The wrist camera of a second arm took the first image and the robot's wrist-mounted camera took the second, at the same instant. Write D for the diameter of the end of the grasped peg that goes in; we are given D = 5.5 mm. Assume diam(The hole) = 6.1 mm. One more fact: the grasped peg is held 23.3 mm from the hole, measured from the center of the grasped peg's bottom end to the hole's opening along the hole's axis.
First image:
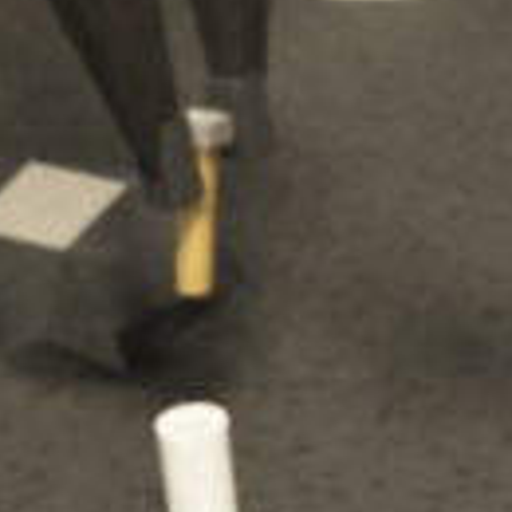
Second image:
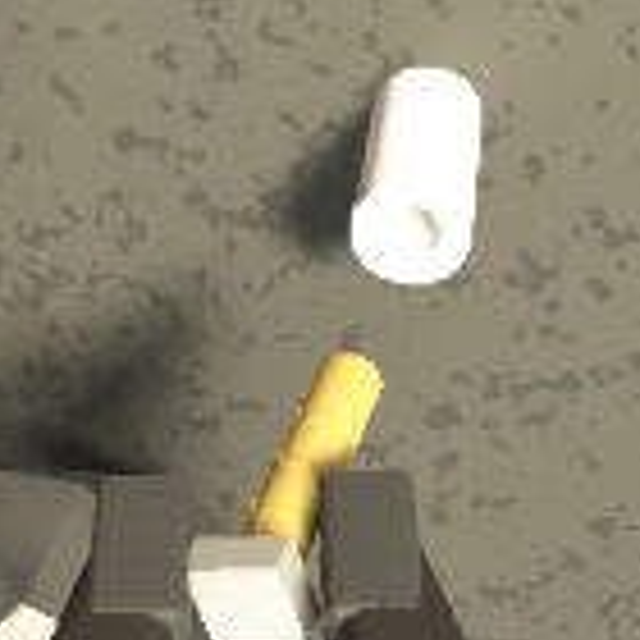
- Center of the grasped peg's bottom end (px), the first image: (194, 289)
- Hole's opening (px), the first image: (191, 422)
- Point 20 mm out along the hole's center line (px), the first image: (178, 314)
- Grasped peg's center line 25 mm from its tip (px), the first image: (199, 137)
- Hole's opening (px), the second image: (410, 234)
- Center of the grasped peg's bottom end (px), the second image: (349, 378)
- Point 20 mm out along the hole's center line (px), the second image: (392, 364)
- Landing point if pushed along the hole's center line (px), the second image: (376, 225)
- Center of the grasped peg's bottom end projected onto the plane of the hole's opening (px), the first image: (208, 415)

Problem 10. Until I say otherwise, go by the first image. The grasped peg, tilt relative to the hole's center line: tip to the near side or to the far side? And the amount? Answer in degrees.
Near side, 6°

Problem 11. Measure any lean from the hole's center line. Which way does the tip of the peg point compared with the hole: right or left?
Left

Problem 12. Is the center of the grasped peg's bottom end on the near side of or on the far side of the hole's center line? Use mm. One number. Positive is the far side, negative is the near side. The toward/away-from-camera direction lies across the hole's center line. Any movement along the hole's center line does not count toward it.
1.7

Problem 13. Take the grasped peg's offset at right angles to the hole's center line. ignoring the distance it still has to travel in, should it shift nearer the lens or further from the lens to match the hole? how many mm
nearer the lens, 1.7 mm

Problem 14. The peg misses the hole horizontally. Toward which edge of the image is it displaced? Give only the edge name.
right

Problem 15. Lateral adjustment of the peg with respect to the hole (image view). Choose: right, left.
Left
